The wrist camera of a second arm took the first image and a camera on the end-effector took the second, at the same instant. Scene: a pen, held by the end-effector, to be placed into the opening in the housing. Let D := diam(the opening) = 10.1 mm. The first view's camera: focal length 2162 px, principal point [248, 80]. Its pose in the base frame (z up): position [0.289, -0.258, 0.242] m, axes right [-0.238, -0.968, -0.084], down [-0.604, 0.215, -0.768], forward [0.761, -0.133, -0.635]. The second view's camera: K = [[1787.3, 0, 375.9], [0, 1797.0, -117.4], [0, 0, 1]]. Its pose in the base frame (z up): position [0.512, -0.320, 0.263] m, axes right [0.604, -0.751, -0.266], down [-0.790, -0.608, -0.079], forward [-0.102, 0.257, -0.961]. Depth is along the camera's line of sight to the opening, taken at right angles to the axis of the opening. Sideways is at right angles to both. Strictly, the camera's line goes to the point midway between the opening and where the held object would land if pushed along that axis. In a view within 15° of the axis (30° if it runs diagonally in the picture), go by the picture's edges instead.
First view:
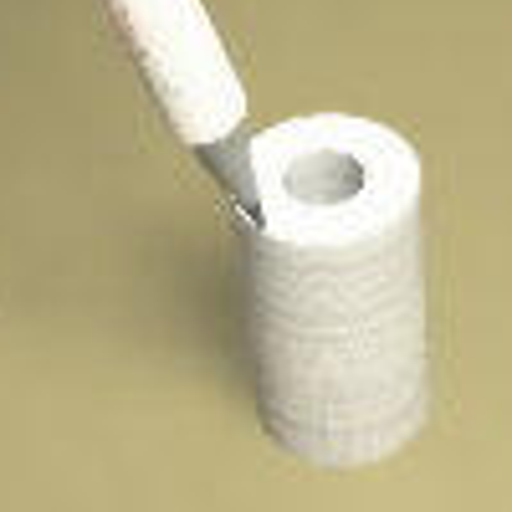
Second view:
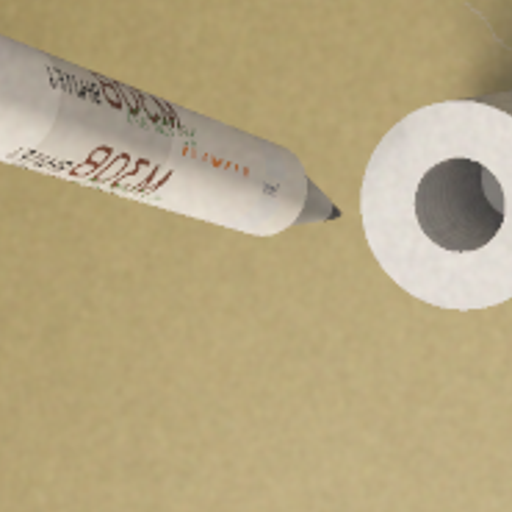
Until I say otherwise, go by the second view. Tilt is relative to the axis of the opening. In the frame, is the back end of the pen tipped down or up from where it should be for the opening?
up
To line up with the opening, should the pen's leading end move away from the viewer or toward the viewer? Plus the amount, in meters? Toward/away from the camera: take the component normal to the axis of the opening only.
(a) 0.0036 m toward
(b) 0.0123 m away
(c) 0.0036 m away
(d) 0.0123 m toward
d
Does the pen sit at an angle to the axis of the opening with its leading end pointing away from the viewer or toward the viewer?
Toward
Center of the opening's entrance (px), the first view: [323, 177]
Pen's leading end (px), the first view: [262, 226]
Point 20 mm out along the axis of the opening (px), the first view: [312, 43]
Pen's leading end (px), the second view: [337, 214]
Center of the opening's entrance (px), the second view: [459, 204]
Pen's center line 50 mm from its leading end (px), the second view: [89, 128]
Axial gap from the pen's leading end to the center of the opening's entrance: 0.0030 m
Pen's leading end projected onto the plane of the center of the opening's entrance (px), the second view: [345, 211]
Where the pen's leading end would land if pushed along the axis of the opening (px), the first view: [264, 246]
